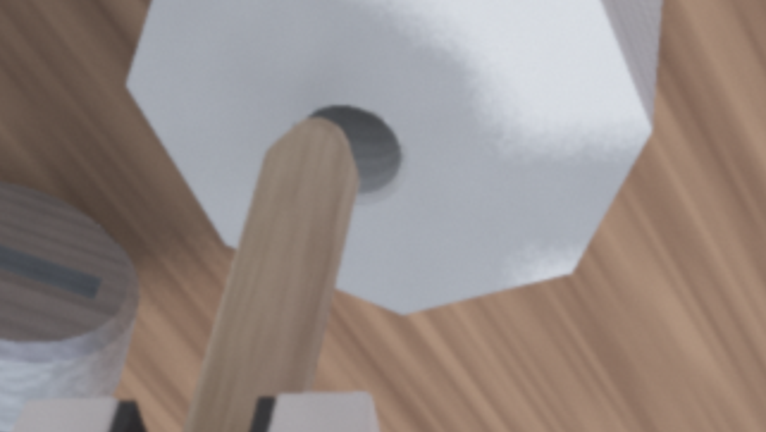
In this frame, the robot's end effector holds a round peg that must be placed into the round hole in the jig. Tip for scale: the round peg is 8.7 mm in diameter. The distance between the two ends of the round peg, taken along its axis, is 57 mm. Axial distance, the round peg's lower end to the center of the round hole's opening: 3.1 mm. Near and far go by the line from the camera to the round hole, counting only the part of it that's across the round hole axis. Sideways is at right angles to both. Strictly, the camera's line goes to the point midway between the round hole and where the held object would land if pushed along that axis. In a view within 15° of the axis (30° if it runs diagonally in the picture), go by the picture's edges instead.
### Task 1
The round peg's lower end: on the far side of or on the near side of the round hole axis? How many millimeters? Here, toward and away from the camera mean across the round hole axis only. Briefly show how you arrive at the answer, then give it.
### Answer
Tip at (319, 143), round hole at (348, 154)
Gap along the axis ≈ 3.1 mm
Pushed straight in, it lands at (324, 124)
Its miss has a component of 21.7 px to the near side
Scale that way ≈ 8.83 px/mm
Offset = 21.7 / 8.83 = 2.5 mm
Answer: 2.5 mm to the near side

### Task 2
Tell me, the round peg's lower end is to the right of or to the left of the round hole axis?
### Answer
Left

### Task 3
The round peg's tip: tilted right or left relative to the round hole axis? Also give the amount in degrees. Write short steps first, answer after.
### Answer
Tip at (319, 143)
30 mm back along its center line: (264, 350)
If it were straight, that would be at (258, 351)
The difference has a component of 5.8 px right
At about 12.81 px/mm, that's 5.8 / 12.81 = 0.5 mm
Its rear end leans asin(0.5 / 30) = 1° that way, so its tip points left
Answer: 1 degree left

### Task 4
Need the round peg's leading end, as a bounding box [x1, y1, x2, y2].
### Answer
[289, 117, 348, 167]

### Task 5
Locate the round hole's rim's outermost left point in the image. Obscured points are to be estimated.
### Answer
(296, 137)

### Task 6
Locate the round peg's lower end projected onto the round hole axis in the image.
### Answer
(343, 173)
